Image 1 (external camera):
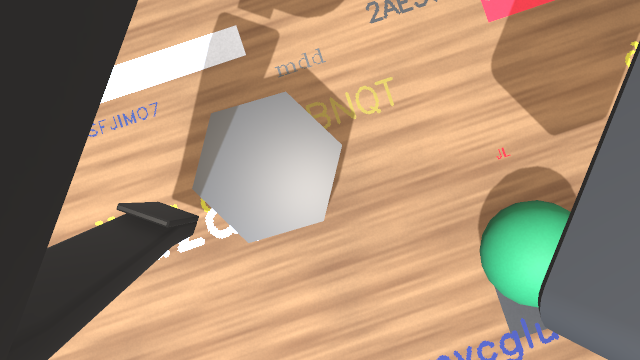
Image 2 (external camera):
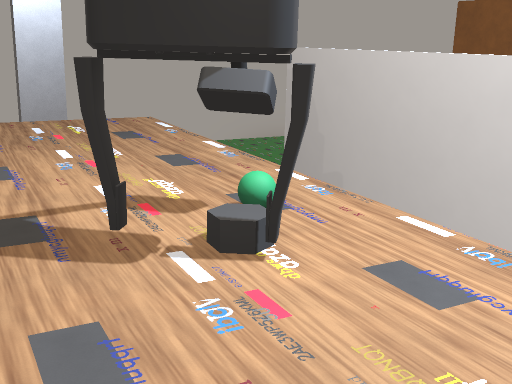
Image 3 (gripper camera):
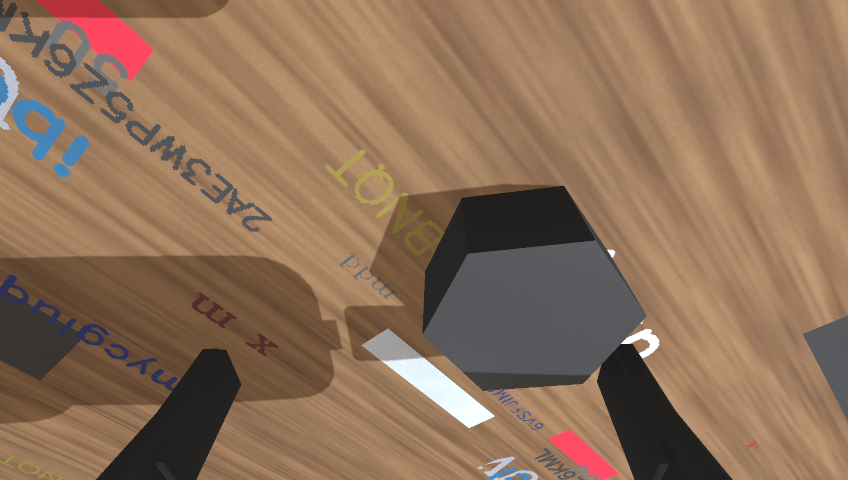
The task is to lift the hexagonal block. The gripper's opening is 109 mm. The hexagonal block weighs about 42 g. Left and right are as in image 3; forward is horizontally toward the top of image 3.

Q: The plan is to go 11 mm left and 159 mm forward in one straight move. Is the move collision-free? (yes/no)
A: no
